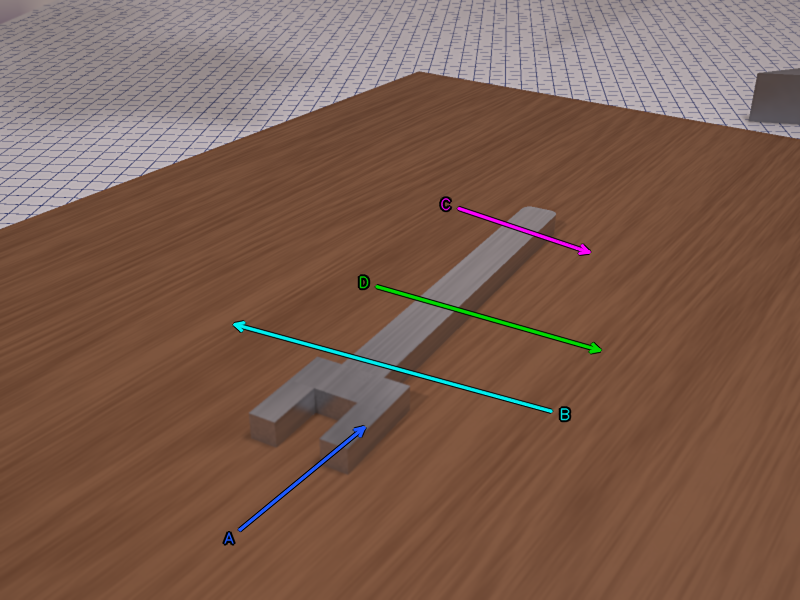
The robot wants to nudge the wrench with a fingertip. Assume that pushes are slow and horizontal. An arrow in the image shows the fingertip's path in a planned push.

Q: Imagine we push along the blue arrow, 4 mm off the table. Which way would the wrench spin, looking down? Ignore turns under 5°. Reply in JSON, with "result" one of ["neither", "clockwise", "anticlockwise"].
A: {"result": "neither"}
